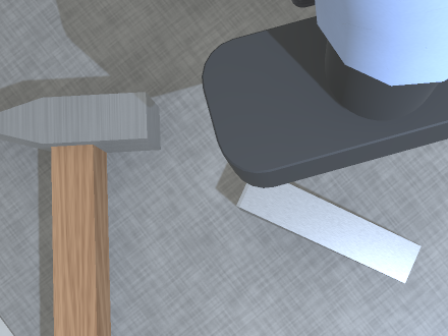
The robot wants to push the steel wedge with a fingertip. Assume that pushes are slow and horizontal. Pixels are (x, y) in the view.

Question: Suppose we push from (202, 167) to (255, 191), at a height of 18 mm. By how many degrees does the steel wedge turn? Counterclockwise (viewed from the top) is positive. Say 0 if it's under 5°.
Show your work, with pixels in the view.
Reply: In the view, it goes mostly right.
The center of mass is at (309, 217).
The push's line passes through the center of mass.
Pushing right, through the center of mass, slides it with almost no turn.
Answer: 0
